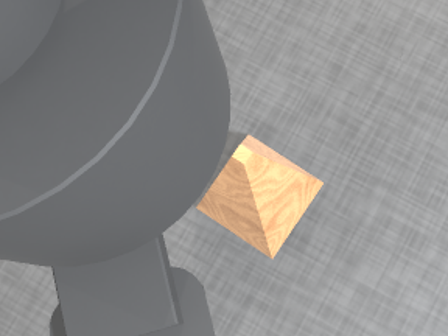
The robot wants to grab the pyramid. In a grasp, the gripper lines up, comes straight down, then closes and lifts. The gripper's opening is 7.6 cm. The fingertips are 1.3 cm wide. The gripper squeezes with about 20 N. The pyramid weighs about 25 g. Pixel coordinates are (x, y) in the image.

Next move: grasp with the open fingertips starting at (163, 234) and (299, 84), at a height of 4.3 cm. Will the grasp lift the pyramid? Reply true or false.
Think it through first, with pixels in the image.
Way in: clear.
The fingers overlap it by 2.2 cm from their tips.
Width at the pads: 1.7 cm
Once gripped, the pads press on it about 15° from head-on.
Weight: about 25 g
Center of mass: (256, 186), 0.5 cm horizontally from the middle of where it's gripped
The pads can hold that.
Answer: true
